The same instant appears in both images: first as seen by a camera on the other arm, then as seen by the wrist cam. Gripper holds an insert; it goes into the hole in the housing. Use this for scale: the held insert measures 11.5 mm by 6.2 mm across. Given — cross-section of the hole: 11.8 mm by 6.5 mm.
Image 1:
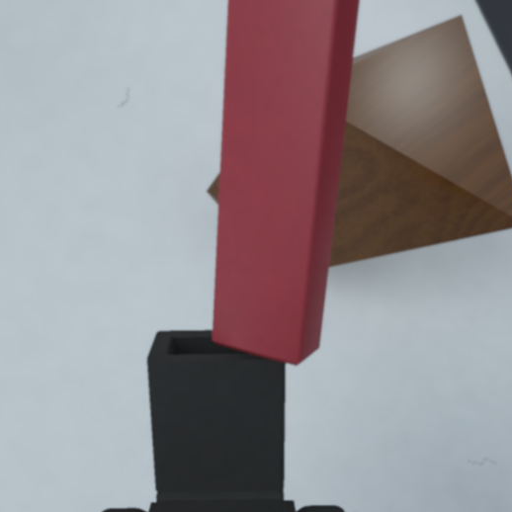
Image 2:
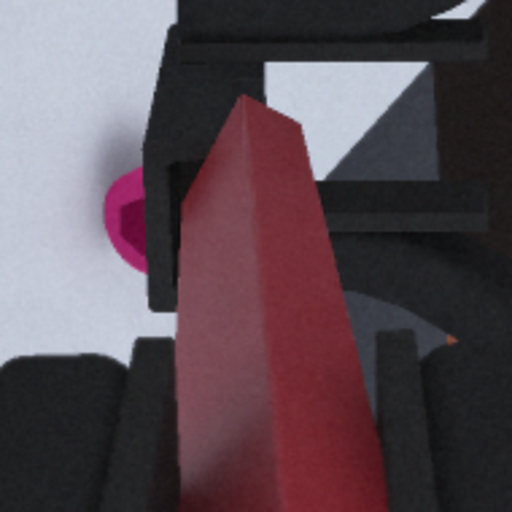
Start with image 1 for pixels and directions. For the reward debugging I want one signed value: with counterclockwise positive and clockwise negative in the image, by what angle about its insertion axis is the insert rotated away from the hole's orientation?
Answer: -30°

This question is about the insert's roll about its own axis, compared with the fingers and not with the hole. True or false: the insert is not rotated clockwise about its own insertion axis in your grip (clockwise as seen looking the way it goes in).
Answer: False

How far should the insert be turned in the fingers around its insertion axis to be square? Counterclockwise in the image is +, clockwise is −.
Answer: 29°

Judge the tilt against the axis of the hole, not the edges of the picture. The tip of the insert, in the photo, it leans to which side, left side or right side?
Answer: left

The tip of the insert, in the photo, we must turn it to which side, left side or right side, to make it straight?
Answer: right

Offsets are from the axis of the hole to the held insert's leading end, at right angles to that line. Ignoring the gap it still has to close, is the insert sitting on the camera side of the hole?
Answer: Yes

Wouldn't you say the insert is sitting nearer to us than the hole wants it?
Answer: Yes

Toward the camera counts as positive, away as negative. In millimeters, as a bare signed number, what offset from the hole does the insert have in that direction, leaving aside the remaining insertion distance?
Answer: 3.3

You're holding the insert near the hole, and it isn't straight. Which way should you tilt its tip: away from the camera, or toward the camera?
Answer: toward

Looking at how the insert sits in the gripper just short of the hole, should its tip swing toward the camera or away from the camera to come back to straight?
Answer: Its tip should swing 2° toward the camera.

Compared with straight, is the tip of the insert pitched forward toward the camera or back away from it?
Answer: The tip is pitched back away from the camera.

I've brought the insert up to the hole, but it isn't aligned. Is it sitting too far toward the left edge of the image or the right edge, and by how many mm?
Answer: The right edge, 5.8 mm
